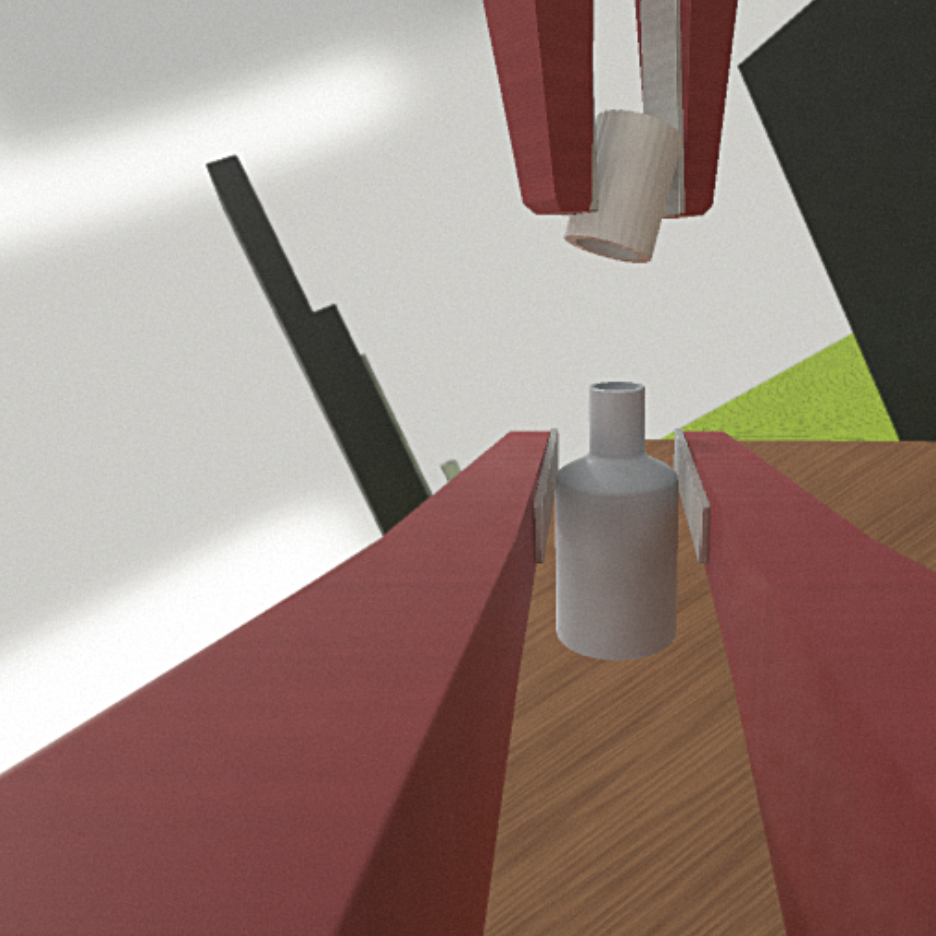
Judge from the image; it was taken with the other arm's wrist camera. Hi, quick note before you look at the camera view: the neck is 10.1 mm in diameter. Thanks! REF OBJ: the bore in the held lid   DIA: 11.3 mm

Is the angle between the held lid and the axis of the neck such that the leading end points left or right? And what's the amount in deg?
Left, 15°

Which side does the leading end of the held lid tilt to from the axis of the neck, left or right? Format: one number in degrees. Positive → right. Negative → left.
-15

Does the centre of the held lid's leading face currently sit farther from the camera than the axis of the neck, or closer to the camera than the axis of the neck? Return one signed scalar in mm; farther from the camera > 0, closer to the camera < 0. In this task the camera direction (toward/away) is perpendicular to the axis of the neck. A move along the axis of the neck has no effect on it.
-2

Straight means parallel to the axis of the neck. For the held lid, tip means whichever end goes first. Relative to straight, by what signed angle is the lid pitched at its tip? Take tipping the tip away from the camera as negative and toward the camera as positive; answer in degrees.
+12°

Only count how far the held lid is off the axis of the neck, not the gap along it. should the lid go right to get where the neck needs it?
yes

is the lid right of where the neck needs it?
no
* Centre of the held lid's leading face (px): [607, 249]
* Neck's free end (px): [617, 386]
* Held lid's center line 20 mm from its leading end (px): [636, 137]
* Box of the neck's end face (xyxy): [589, 381, 645, 391]
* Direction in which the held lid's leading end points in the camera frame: [-0.25, 0.97, -0.04]
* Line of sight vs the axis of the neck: 79°
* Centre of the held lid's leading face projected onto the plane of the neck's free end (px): [607, 388]
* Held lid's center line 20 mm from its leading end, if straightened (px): [607, 128]
